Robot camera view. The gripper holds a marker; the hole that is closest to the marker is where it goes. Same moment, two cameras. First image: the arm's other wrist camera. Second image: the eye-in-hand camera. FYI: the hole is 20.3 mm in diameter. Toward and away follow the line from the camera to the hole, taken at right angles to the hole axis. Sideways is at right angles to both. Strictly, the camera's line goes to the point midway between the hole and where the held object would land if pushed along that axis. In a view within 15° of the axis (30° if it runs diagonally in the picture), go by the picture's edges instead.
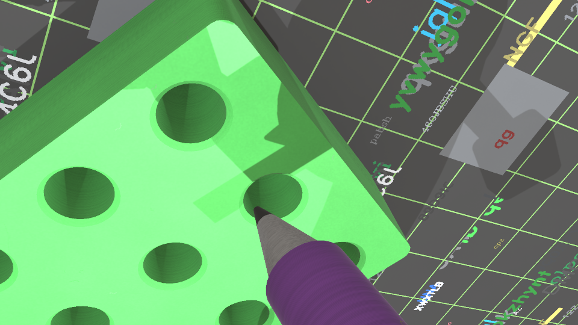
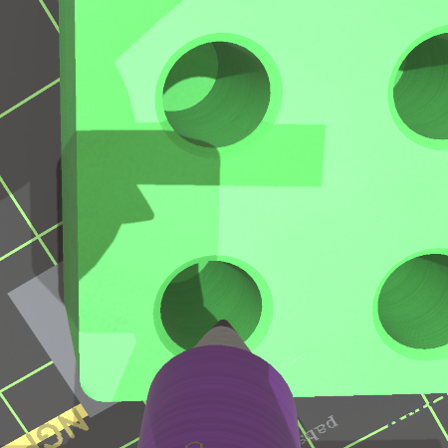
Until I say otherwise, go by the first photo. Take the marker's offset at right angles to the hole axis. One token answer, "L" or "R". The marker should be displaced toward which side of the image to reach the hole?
L
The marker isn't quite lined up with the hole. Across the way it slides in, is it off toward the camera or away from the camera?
away
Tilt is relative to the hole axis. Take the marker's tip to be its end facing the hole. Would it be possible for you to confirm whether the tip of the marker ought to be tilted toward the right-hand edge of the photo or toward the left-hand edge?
It ought to be tilted toward the right-hand edge.
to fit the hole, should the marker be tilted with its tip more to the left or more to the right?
right
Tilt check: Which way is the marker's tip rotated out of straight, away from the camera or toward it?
The tip is rotated 7° away from the camera.
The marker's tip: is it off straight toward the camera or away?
Away, by 7°.
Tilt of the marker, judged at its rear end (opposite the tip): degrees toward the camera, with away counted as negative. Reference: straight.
7°
